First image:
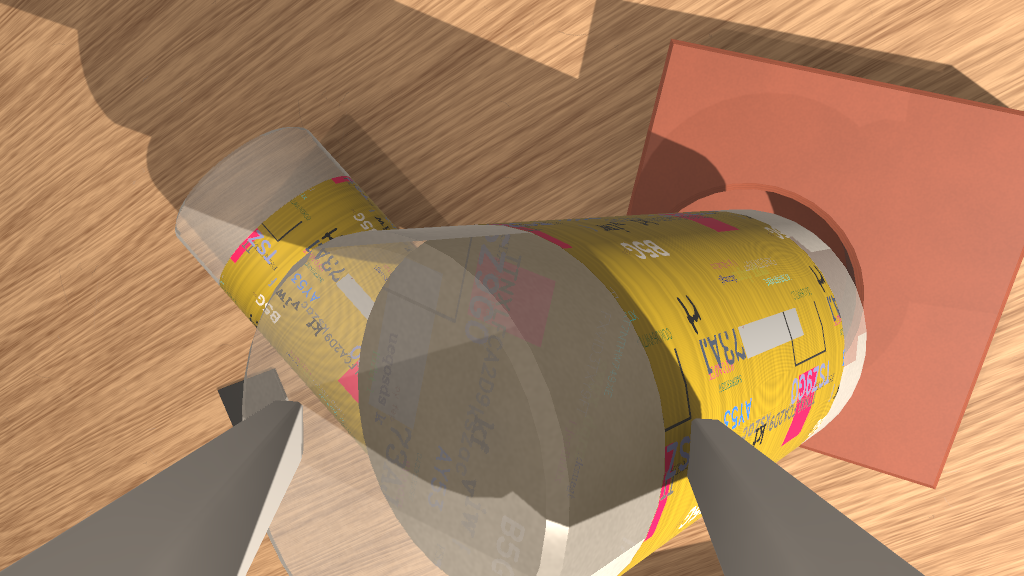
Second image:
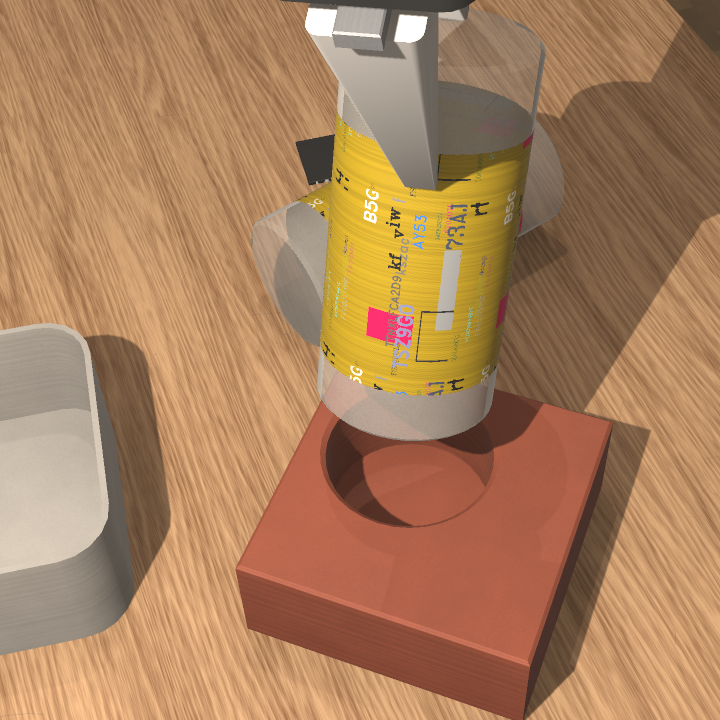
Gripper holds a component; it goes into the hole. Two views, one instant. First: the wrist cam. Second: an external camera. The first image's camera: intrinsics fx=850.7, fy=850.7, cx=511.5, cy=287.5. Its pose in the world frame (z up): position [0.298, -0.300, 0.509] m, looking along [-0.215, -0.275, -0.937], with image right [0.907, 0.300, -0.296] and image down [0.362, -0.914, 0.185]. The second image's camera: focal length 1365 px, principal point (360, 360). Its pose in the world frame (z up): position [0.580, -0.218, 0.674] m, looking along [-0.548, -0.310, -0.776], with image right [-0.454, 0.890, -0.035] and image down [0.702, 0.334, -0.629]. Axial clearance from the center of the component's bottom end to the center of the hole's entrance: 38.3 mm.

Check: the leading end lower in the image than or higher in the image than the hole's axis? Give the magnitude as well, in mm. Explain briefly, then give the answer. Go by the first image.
Leading end at (742, 329), hole at (743, 295)
Gap along the axis ≈ 38.3 mm
Pushed straight in, it lands at (748, 300)
Its miss has a component of 4.7 px toward the bottom of the picture
Scale that way ≈ 3.18 px/mm
Offset = 4.7 / 3.18 = 1.5 mm
So: lower, 1.5 mm

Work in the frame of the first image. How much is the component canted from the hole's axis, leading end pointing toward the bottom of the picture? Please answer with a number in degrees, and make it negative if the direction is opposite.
3

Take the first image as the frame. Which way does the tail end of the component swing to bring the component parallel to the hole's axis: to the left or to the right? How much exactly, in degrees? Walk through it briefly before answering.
Leading end at (742, 329)
50 mm back along its center line: (654, 360)
If it were straight, that would be at (733, 384)
The difference has a component of 80.8 px to the left
At about 4.75 px/mm, that's 80.8 / 4.75 = 17.0 mm
Its tail end leans asin(17.0 / 50) = 20° that way, so its leading end points to the right
So: right, 20°

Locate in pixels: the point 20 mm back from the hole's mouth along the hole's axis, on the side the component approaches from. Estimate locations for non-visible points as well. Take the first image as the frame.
(740, 309)

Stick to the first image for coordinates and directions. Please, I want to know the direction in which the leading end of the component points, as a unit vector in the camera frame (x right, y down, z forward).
[0.60, -0.10, 0.79]

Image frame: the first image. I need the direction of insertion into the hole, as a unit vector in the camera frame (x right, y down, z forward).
[0.30, -0.18, 0.94]

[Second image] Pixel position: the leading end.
(404, 393)

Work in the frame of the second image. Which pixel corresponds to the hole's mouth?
(409, 451)

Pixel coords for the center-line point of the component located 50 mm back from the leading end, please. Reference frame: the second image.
(417, 272)

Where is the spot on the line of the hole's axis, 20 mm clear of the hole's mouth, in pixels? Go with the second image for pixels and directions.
(409, 420)

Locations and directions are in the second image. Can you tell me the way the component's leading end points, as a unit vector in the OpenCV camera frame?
[-0.08, 0.85, 0.53]

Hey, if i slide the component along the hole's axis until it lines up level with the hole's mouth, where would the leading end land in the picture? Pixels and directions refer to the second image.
(405, 454)

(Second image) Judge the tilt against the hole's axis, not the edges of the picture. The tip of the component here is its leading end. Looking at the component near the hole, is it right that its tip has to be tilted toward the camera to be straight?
No
